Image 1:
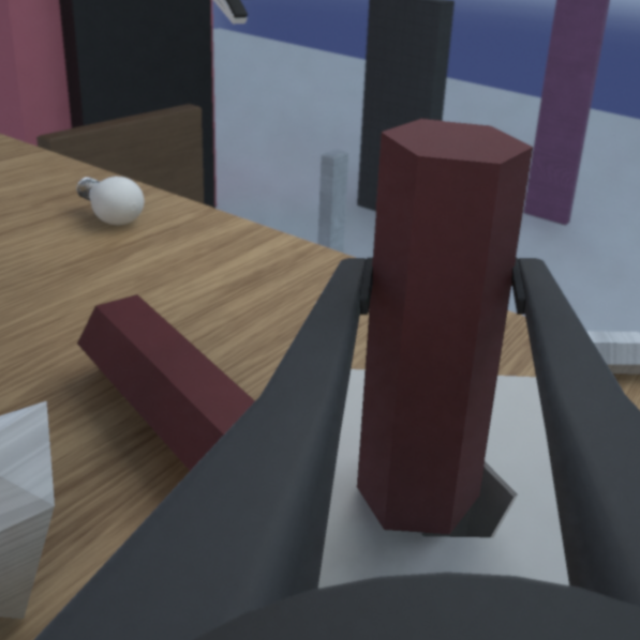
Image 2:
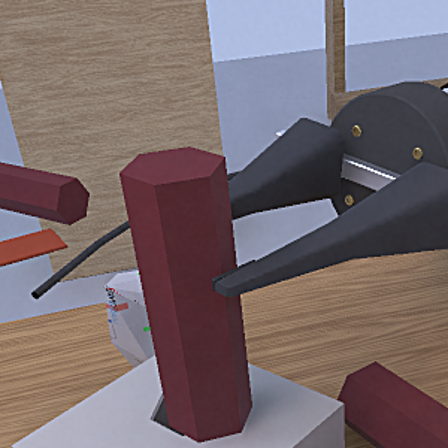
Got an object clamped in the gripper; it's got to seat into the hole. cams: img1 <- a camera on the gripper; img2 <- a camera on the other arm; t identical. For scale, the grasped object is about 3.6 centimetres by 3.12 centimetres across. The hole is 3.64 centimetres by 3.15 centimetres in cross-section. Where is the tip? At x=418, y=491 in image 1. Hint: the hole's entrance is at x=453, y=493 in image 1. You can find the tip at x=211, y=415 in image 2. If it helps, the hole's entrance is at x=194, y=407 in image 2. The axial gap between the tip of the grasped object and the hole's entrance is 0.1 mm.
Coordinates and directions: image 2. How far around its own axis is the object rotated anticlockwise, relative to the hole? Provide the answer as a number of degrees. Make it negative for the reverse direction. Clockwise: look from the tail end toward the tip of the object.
-3.6
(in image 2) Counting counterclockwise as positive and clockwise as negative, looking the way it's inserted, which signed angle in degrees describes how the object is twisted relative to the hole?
-3.6°
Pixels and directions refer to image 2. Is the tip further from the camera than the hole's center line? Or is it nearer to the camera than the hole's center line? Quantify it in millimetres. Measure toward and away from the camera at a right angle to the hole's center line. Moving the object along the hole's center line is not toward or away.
8 mm nearer
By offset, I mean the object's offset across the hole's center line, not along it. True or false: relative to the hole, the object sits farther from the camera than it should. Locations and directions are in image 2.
False
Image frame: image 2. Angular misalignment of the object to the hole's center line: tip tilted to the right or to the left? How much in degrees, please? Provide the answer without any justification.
0.0 deg
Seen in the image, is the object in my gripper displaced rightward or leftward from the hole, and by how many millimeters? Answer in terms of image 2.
Rightward, 7 mm
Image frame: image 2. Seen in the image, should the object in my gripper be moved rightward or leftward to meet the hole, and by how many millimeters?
Leftward, 7 mm
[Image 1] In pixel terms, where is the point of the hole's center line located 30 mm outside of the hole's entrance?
x=464, y=409
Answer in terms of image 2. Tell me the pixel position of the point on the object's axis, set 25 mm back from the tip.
x=204, y=366
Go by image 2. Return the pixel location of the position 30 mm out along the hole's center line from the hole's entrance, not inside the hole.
x=184, y=348
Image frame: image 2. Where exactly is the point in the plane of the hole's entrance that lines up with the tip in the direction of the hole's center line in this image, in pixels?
x=211, y=416
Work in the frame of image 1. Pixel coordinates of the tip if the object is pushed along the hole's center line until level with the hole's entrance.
x=418, y=491
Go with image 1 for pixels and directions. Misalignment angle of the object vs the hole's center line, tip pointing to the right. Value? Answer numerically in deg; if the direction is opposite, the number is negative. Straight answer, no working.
0.0
